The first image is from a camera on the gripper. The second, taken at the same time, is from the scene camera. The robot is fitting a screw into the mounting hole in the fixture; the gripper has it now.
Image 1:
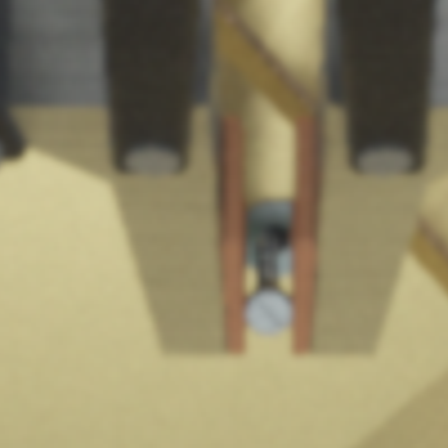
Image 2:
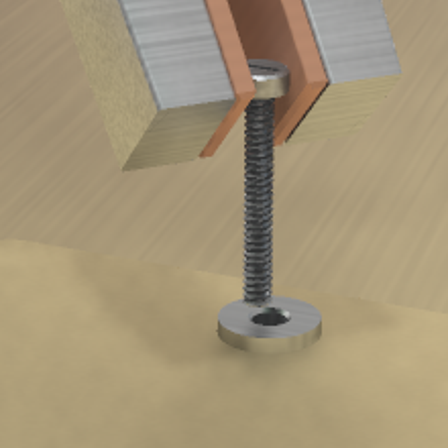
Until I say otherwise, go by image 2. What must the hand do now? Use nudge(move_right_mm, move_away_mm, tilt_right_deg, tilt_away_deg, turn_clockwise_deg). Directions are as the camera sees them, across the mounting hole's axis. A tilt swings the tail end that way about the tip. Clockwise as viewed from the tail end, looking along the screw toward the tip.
nudge(1.2, 0.6, 0, -1, 0)
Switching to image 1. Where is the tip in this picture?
x=265, y=245
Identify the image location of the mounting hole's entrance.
x=275, y=239
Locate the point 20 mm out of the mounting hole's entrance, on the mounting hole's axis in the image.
x=277, y=295
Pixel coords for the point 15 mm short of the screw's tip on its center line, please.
x=267, y=285
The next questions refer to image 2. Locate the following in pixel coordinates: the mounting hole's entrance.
x=269, y=316
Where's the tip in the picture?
x=257, y=302
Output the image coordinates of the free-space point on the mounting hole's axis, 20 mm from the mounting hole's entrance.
x=270, y=128
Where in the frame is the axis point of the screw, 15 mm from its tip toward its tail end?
x=259, y=160
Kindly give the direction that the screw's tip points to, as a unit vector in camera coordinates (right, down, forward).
[-0.05, 0.90, 0.44]
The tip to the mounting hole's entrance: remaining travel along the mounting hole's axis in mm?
1.9 mm
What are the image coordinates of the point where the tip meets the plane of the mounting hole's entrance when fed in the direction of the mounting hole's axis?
x=257, y=319
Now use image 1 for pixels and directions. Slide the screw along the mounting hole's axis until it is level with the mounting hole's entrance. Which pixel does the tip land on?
x=265, y=240
